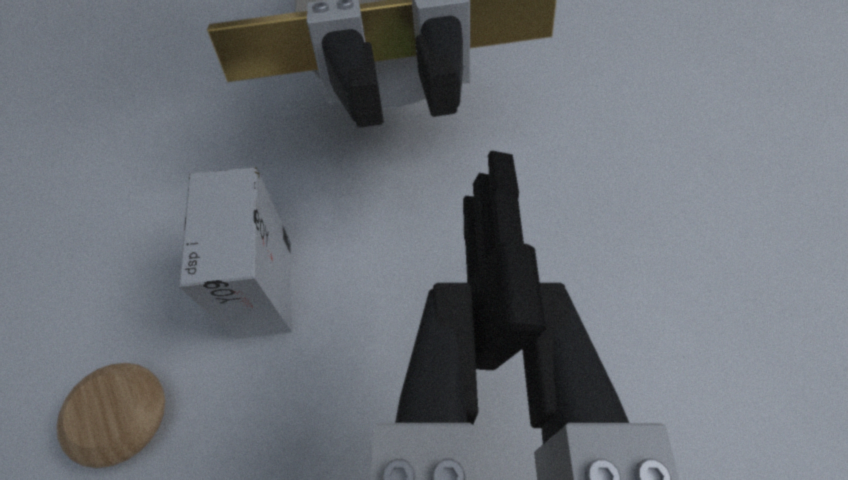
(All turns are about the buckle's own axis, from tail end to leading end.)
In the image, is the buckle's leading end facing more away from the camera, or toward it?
Away

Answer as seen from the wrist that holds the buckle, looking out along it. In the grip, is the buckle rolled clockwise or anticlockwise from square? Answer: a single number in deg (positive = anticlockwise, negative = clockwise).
-15

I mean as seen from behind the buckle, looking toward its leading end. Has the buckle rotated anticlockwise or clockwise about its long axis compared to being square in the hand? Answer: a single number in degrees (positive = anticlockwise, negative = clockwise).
-15

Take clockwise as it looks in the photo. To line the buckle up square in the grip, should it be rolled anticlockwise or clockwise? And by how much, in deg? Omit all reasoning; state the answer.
Anticlockwise, 15°
